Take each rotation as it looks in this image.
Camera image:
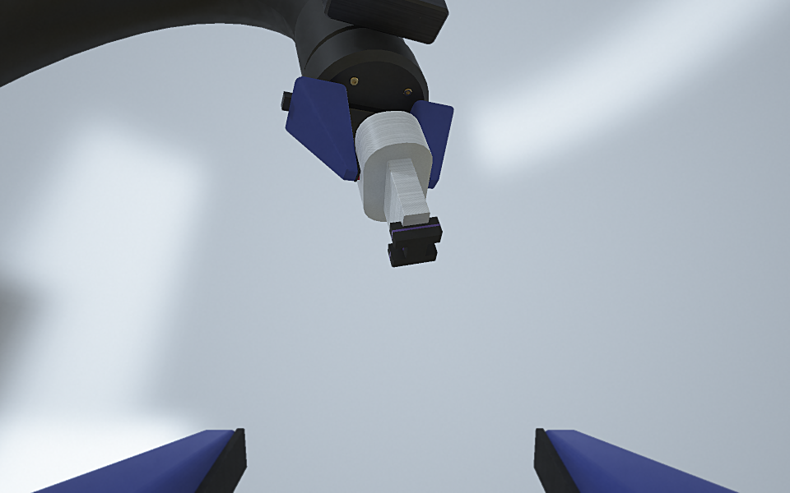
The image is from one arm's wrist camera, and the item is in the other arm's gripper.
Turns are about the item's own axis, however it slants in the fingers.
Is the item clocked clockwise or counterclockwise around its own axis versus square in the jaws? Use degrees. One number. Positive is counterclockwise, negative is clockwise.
18
